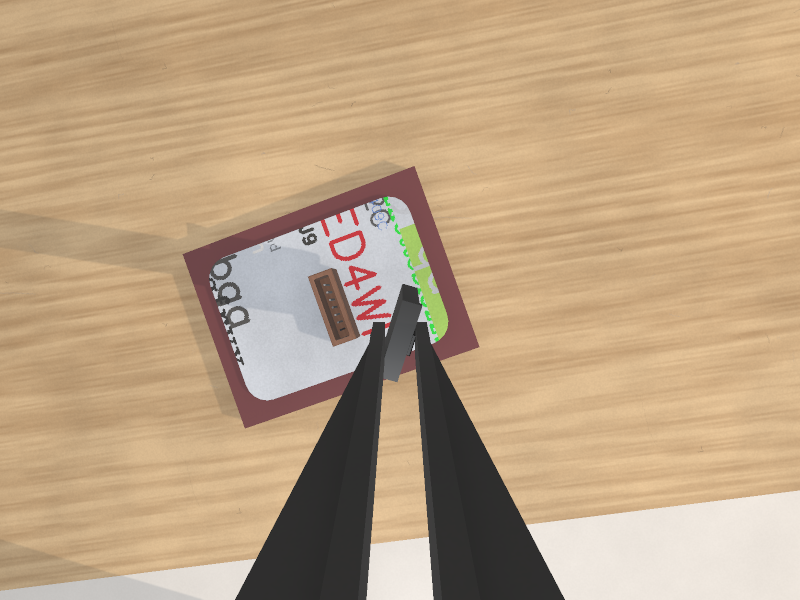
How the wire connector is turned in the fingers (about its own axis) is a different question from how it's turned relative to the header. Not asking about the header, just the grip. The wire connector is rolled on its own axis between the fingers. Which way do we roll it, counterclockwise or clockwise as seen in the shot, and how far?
Counterclockwise, 17°
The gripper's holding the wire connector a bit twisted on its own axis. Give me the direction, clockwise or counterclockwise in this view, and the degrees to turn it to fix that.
Counterclockwise, 17°
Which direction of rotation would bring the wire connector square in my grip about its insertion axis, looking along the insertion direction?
Counterclockwise
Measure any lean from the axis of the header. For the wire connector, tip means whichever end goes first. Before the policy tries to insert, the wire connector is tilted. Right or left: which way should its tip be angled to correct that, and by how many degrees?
Right, 4 degrees
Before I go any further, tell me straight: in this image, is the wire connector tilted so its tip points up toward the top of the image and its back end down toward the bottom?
Yes
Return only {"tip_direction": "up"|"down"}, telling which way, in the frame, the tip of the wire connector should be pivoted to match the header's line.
{"tip_direction": "down"}
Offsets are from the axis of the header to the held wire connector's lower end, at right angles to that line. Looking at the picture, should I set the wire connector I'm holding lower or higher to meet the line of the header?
higher
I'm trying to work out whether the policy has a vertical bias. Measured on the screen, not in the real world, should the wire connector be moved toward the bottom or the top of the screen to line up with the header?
Top
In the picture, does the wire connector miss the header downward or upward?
It misses downward in the picture.
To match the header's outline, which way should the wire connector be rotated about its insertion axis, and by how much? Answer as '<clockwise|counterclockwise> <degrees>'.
counterclockwise 37
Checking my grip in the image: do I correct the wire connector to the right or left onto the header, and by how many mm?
Left, 26.3 mm
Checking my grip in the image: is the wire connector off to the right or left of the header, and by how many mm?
Right, 26.3 mm
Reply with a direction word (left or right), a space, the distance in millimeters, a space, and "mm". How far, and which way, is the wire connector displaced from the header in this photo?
right 26.3 mm
